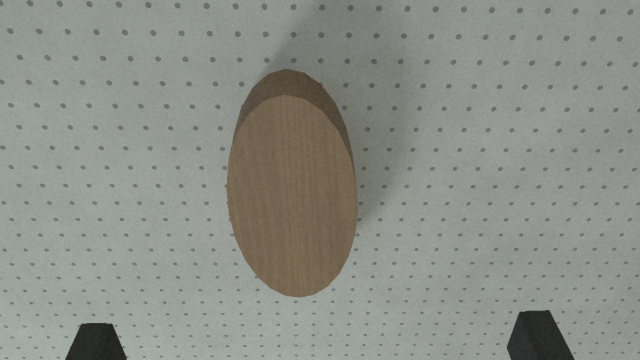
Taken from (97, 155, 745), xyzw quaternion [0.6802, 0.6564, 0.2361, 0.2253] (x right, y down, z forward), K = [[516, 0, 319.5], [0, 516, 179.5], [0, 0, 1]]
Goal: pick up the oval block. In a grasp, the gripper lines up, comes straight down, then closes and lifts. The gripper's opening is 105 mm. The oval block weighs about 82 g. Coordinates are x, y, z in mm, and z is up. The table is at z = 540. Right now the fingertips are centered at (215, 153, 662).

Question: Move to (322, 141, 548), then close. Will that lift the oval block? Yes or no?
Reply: No

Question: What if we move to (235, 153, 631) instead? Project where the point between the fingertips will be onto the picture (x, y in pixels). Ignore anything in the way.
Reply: (317, 292)

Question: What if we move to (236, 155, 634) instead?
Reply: (323, 300)

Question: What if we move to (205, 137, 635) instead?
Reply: (257, 238)

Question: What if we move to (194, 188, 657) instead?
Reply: (450, 259)
